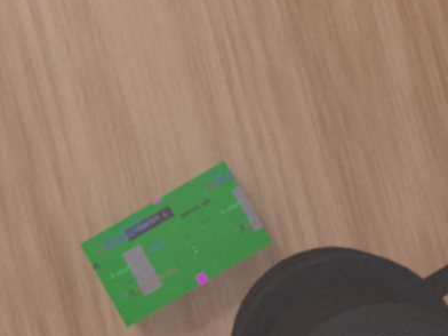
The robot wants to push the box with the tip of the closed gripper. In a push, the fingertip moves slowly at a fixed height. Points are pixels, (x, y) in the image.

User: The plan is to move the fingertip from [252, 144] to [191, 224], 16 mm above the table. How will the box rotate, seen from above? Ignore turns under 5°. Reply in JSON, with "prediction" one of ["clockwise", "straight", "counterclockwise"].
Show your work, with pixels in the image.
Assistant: In the image, it goes mostly down.
The center of mass is at [177, 242].
The push's line passes through the center of mass.
Pushing down, through the center of mass, slides it with almost no turn.
Answer: {"prediction": "straight"}
